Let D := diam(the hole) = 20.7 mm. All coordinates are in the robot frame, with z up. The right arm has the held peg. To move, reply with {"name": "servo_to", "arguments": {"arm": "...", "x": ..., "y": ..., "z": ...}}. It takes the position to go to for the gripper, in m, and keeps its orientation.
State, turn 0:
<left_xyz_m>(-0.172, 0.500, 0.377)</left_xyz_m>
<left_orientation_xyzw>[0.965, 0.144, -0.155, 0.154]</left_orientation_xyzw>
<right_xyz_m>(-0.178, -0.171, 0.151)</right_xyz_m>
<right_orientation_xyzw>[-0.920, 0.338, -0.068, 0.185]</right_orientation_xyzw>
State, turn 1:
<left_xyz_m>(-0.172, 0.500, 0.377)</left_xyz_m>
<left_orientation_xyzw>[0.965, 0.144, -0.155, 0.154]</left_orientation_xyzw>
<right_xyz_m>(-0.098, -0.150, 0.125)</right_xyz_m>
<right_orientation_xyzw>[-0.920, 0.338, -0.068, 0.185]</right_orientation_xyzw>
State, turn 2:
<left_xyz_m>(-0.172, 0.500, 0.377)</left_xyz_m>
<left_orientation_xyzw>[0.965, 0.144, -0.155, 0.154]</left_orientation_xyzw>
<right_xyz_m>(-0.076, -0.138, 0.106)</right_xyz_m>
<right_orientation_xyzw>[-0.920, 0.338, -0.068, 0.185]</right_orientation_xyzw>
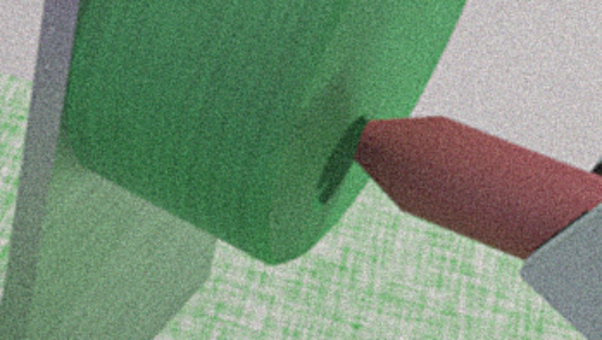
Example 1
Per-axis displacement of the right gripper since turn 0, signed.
(0.102, 0.033, -0.045)
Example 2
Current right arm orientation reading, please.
[-0.920, 0.338, -0.068, 0.185]
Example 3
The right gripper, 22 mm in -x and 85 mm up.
{"name": "servo_to", "arguments": {"arm": "right", "x": -0.098, "y": -0.138, "z": 0.191}}
